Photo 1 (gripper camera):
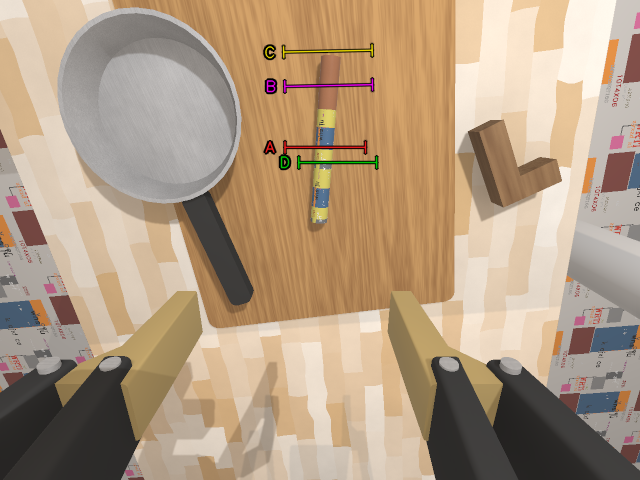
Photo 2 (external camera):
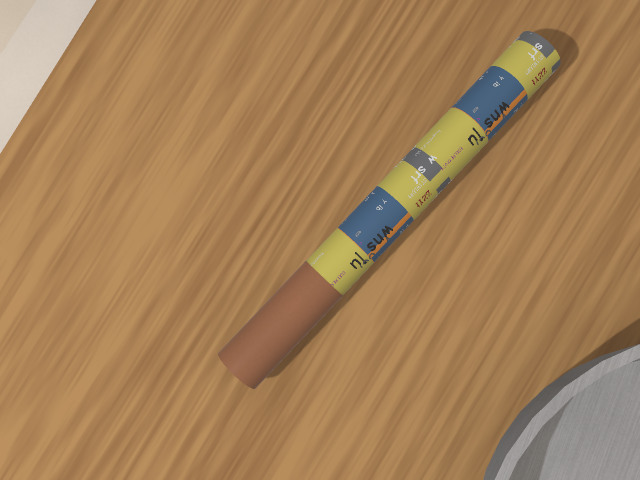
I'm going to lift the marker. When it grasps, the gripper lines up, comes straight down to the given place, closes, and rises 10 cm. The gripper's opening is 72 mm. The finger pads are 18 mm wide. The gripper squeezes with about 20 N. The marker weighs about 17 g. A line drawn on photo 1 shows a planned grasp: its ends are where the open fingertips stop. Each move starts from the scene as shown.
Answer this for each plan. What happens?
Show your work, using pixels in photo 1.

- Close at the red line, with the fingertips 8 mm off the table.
Open fingertips: (284, 147) and (365, 147)
Way in: clear.
The fingers overlap it by 8 mm from their tips.
Width at the pads: 16 mm
Once gripped, the pads press on it head-on.
Weight: about 17 g
Center of mass: (324, 145), 2 mm horizontally from the middle of where it's gripped
The pads can hold that.
Answer: It's held firmly, and lifts cleanly.

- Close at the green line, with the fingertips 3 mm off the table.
Open fingertips: (298, 162) and (376, 162)
Way in: clear.
The fingers overlap it by 13 mm from their tips.
Width at the pads: 18 mm
Once gripped, the pads press on it head-on.
Weight: about 17 g
Center of mass: (324, 145), 15 mm horizontally from the middle of where it's gripped
The pads can hold that.
Answer: It's held firmly, and lifts cleanly.
